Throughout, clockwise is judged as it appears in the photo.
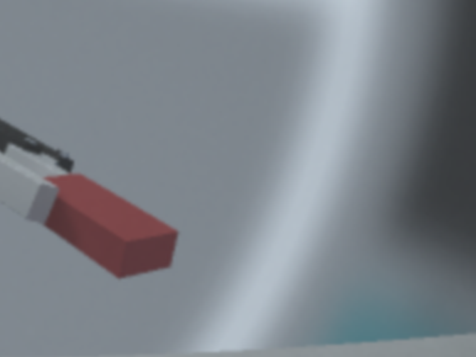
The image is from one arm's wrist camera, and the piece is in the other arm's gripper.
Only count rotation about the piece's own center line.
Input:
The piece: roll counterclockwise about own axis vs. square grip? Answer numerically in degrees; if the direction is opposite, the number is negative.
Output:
19
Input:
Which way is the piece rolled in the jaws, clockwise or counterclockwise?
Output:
Counterclockwise
